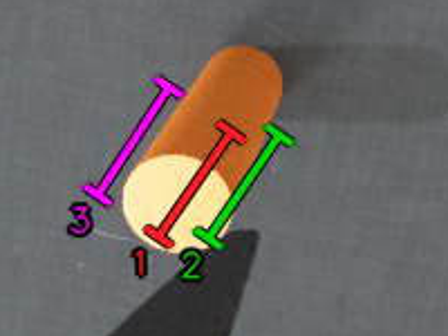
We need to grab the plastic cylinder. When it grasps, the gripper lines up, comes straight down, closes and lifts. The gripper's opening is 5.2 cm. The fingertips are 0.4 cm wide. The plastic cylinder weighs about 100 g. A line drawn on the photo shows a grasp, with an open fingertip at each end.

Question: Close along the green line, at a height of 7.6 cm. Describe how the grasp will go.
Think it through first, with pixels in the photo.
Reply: Open fingertips: (208, 238) and (279, 135)
Way in: clear.
The fingers overlap it by 2.8 cm from their tips.
They meet a corner or a slope.
That's too steep for friction to hold.
Answer: It slips out as the fingers close.
